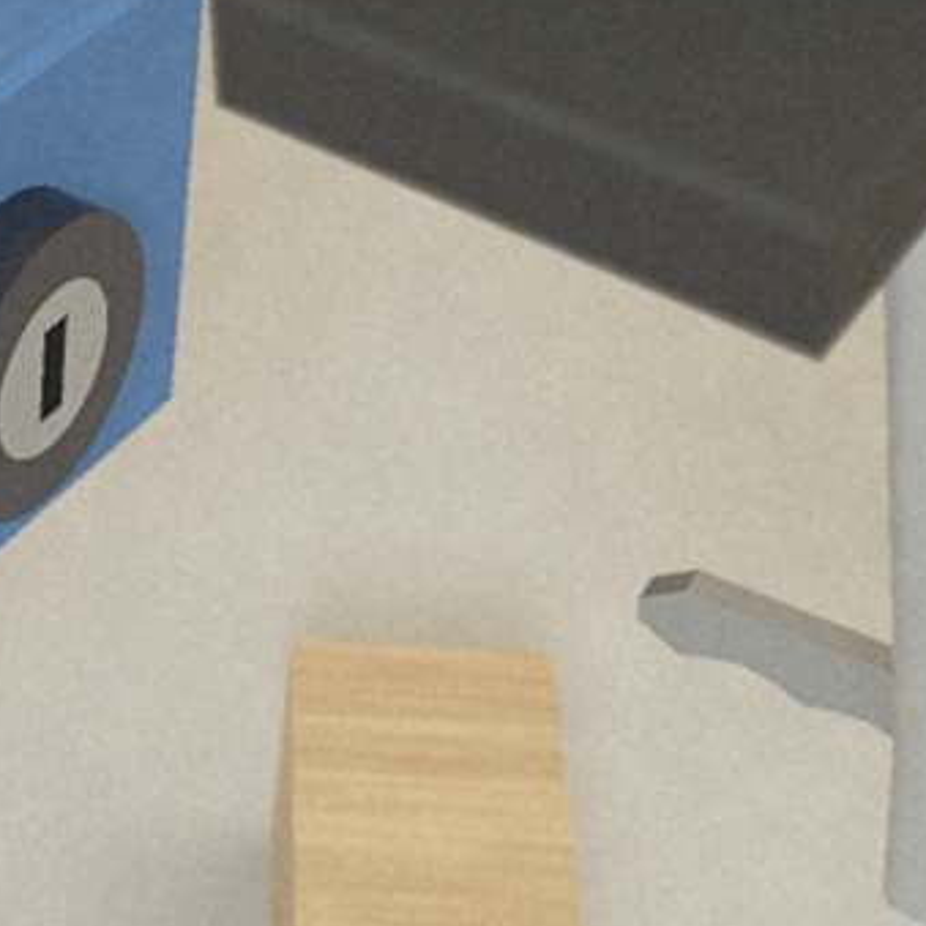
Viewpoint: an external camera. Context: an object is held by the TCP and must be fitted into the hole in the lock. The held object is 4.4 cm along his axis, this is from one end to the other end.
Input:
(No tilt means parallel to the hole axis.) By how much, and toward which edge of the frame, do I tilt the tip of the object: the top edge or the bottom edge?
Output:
2° toward the top edge

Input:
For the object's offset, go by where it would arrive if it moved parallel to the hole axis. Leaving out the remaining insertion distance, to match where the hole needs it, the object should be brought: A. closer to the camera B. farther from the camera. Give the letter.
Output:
A

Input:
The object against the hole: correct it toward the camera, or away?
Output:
toward the camera

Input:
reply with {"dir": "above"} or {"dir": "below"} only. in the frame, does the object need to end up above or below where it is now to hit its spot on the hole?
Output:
{"dir": "below"}

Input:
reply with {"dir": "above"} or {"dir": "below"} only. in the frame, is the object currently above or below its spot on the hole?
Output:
{"dir": "above"}
